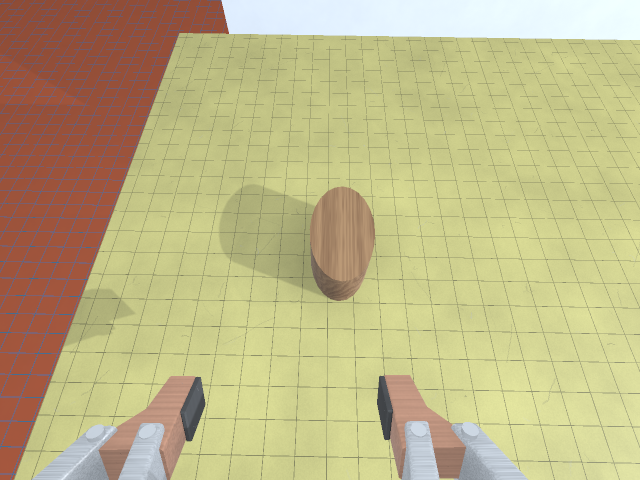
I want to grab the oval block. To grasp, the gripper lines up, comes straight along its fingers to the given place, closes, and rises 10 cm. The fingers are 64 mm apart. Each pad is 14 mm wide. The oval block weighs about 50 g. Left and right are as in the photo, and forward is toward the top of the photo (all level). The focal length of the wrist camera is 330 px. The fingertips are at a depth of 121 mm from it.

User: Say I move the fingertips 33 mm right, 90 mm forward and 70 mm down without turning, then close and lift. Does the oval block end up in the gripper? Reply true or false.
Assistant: true

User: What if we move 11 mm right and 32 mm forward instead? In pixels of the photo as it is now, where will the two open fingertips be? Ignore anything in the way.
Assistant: (243, 304) and (398, 303)

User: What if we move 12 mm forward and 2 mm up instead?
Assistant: (207, 356) and (376, 355)

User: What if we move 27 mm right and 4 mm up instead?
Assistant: (276, 389) and (455, 388)

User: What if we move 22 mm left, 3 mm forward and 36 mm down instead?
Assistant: (181, 388) and (318, 387)

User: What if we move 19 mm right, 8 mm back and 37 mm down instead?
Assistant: (267, 416) and (408, 415)

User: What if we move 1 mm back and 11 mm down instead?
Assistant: (211, 395) and (373, 394)
